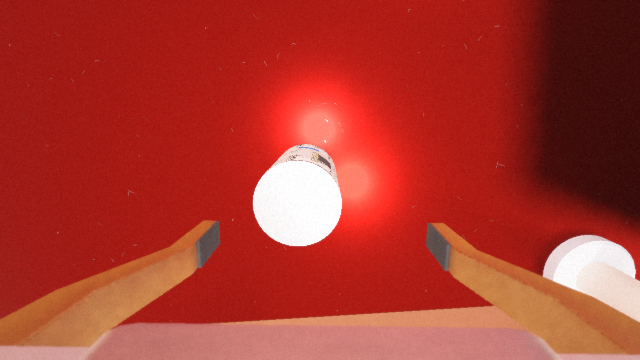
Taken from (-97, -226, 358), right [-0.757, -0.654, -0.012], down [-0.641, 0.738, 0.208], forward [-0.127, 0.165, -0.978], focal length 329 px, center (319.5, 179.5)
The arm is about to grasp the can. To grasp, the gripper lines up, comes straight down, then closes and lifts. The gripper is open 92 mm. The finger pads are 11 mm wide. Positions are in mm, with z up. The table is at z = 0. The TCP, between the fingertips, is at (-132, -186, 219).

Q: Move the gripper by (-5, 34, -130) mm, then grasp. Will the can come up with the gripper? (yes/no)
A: yes

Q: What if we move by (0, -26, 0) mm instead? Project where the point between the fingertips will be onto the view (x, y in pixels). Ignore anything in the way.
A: (361, 190)

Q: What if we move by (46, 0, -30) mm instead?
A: (255, 156)

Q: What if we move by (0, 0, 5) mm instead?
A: (322, 237)

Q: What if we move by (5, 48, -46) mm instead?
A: (263, 257)
